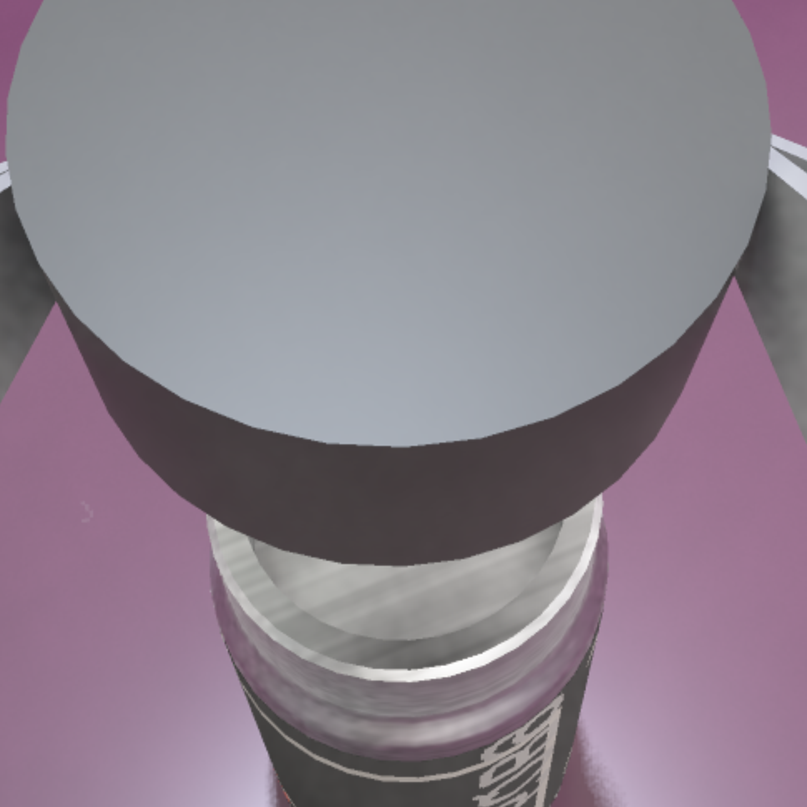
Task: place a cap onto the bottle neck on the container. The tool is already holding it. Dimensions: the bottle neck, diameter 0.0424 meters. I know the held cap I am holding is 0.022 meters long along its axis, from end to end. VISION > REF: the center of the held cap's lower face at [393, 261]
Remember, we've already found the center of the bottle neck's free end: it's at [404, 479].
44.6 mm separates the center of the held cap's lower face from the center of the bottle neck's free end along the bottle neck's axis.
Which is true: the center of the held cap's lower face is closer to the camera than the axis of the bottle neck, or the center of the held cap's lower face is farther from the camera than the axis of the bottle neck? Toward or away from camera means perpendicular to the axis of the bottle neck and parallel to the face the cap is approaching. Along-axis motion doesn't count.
closer
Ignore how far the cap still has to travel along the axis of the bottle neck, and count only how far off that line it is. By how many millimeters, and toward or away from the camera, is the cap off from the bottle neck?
3.4 mm toward the camera.
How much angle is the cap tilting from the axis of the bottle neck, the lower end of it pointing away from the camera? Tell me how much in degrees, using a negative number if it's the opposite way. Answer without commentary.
6
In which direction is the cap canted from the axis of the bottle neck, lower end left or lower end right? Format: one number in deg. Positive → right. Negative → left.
-2
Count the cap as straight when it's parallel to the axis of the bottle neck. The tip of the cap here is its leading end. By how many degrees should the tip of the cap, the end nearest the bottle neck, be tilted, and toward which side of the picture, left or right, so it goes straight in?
2° to the right
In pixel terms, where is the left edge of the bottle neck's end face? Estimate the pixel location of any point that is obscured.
[213, 495]
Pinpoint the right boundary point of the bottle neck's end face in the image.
[593, 464]
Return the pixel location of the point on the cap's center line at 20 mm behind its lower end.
[392, 111]
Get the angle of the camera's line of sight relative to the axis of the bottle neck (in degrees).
27 degrees
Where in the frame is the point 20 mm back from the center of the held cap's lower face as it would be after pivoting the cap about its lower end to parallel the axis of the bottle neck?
[381, 86]
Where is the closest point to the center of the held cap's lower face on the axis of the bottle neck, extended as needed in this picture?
[385, 227]
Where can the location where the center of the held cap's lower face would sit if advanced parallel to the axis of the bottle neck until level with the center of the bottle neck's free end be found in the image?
[410, 509]
